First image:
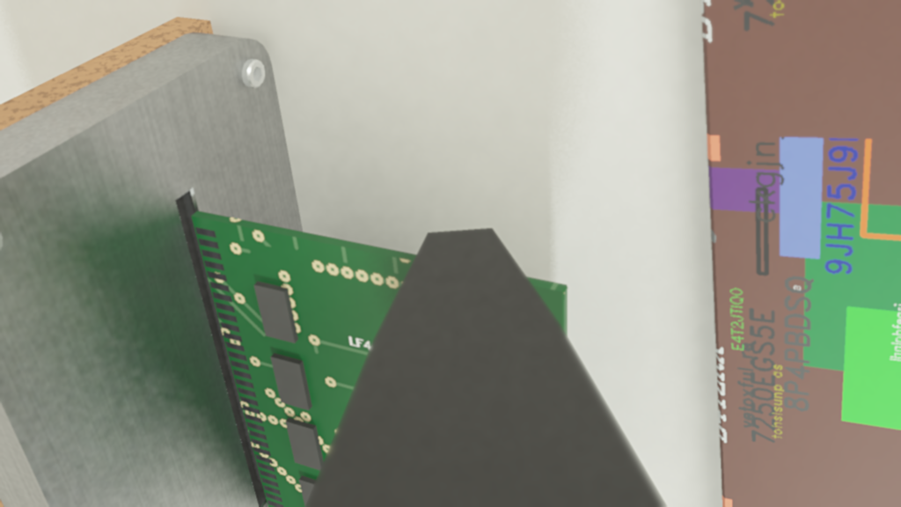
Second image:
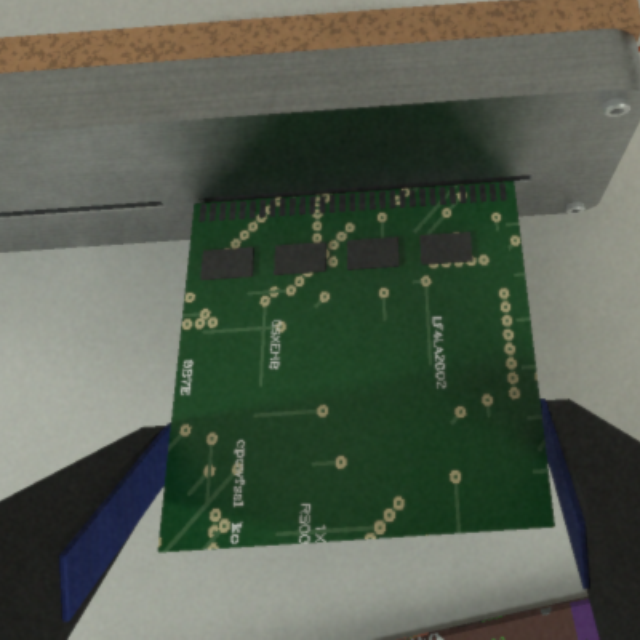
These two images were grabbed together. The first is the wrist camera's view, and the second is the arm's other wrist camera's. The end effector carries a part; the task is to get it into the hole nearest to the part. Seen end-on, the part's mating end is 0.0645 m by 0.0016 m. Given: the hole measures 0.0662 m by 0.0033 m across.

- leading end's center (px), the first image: [236, 376]
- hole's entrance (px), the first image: [230, 367]
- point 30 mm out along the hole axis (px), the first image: [385, 414]
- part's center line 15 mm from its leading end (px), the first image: [311, 397]
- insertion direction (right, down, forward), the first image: [-0.90, -0.19, 0.40]
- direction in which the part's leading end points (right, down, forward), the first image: [-0.91, -0.18, 0.38]
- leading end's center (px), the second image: [354, 192]
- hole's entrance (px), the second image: [366, 190]
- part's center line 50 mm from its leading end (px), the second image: [355, 480]
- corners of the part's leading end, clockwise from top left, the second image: [199, 202], [508, 180], [508, 183], [202, 204]
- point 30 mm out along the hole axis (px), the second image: [367, 349]
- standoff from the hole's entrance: 0.0002 m
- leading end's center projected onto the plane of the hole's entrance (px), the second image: [354, 192]
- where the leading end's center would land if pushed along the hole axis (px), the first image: [235, 376]
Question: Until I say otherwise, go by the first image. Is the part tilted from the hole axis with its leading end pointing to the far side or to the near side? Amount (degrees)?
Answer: near side, 1°
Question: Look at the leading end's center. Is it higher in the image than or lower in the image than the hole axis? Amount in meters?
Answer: lower, 0.0011 m
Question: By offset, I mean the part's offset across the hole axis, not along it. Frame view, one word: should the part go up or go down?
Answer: up
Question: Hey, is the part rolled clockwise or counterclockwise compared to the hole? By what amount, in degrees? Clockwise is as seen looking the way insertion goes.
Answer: 0°
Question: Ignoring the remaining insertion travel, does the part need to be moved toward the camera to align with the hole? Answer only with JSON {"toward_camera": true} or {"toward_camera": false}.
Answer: {"toward_camera": true}
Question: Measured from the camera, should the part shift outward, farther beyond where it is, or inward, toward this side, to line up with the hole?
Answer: Inward
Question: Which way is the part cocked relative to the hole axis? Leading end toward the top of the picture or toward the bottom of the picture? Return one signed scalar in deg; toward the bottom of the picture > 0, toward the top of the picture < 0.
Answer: +1
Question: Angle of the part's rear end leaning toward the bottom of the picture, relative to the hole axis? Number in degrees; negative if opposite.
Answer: -1
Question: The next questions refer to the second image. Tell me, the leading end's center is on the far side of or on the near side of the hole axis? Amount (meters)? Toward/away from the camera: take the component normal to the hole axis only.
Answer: far side, 0.0010 m
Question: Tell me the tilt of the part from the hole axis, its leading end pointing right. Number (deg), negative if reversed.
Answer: 0
